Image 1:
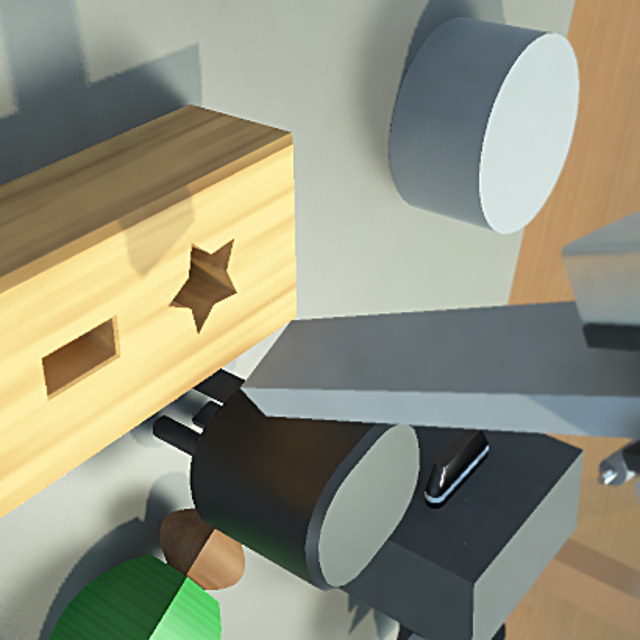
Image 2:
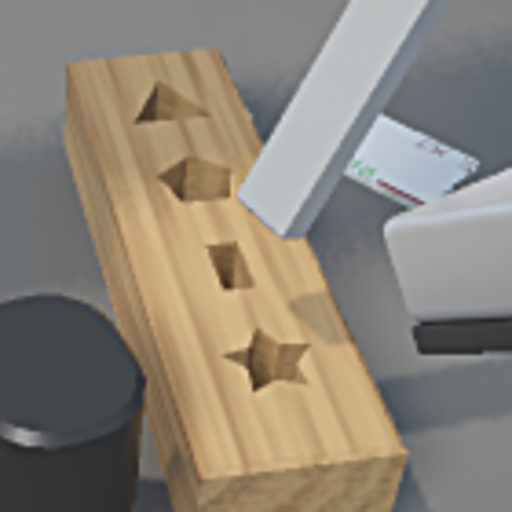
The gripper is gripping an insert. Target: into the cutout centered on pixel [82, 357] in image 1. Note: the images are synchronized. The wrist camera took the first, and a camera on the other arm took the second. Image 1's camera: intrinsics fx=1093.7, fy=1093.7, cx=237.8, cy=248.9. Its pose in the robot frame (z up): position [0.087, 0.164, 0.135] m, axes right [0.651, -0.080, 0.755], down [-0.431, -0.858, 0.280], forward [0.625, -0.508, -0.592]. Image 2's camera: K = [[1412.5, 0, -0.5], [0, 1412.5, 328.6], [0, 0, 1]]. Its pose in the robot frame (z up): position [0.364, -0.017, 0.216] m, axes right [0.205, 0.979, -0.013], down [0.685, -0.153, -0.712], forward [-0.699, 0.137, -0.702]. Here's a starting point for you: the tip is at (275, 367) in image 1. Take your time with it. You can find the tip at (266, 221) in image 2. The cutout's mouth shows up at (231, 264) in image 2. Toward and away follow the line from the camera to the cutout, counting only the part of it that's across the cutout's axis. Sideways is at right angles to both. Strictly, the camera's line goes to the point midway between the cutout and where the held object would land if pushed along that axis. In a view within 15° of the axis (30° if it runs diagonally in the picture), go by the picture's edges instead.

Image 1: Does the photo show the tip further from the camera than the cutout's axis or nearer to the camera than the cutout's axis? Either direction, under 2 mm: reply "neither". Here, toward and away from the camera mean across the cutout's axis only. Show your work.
Image 1: tip at (275, 367), cutout at (82, 357)
Image 2: tip at (266, 221), cutout at (231, 264)
Let g be the gap along the axis, d the offset away from image 1's camera, and s the offset downward in image 1
s ≈ -10.6 mm
In image 1 it looks 25.3 mm out along the axis: 0.75 g + 0.66 d + 0.03 s = 25.3
In image 2 it looks 8.5 mm out along the axis: 0.75 g - 0.61 d + 0.27 s = 8.5
Solving: g = 24.3 mm, d = 11.2 mm
=> Further

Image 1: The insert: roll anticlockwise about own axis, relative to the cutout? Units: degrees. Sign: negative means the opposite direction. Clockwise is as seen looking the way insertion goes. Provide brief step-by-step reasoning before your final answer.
Across its tip, its midline runs from (253, 397) to (296, 338)
Matched to the cutout, that would run from (245, 384) to (304, 351)
So it's rolled about 23° anticlockwise
=> 23

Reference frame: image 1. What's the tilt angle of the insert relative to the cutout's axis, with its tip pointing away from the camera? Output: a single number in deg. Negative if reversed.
27

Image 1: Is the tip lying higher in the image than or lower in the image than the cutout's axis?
Higher

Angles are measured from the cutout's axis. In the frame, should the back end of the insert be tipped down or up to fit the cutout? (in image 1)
down

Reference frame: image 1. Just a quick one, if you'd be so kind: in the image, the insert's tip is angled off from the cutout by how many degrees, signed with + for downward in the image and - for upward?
+12°

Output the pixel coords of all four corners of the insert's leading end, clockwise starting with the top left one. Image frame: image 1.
(288, 329), (305, 348), (262, 406), (244, 387)

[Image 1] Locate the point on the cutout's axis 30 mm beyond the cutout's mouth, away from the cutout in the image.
(235, 434)

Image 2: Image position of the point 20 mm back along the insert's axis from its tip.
(323, 126)

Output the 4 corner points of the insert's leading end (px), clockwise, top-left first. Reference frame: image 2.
(240, 202), (254, 204), (293, 239), (279, 238)

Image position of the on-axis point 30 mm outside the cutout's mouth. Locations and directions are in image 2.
(247, 144)

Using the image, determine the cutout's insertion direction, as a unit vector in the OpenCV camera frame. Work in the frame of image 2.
[0.01, 0.71, 0.70]

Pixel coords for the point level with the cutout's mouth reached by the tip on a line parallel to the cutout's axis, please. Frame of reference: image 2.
(251, 317)

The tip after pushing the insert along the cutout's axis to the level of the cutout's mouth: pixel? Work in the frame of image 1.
(156, 314)
